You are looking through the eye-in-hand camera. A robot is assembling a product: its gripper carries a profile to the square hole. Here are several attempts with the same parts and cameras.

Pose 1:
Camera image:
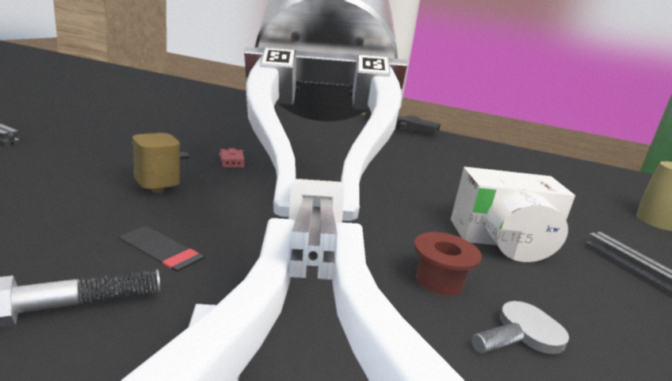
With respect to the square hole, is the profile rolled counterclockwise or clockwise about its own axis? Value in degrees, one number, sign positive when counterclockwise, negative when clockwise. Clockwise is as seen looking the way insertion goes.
0

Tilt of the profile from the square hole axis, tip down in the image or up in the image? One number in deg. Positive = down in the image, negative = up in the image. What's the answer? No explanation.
0

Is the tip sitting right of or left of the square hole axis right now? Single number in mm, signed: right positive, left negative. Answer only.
0.0

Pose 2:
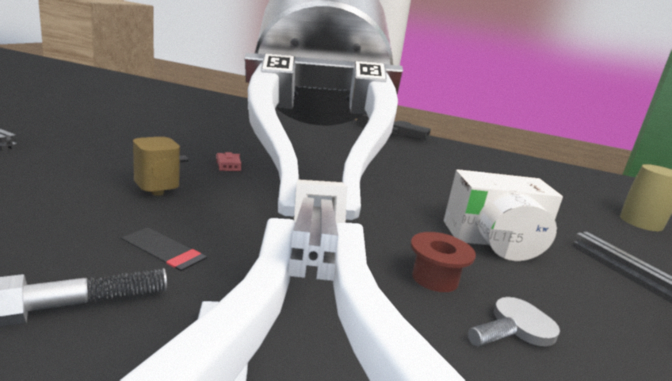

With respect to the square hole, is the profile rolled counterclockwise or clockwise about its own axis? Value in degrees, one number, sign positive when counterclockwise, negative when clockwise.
-3

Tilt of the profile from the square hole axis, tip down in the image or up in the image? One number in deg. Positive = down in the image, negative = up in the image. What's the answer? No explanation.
-1

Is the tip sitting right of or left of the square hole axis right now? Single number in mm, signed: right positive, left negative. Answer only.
-1.9

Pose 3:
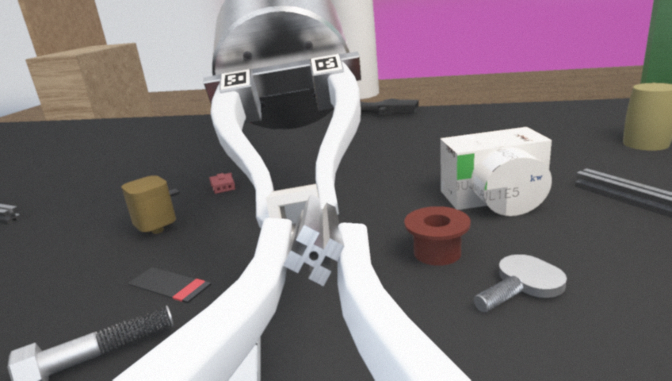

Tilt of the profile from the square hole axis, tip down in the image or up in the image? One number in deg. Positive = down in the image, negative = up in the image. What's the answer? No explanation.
0

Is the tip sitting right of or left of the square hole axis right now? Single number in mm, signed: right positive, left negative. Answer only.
8.2

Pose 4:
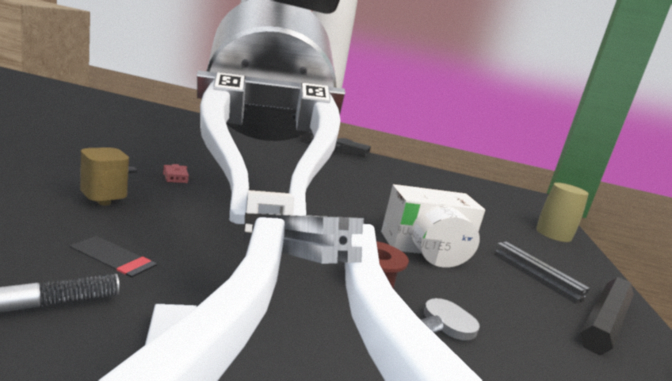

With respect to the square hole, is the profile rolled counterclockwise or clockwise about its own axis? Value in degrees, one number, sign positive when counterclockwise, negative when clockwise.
1

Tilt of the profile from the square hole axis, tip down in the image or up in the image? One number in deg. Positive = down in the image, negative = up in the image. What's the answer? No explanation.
4

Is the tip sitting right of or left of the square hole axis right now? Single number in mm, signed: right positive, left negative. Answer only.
-5.4
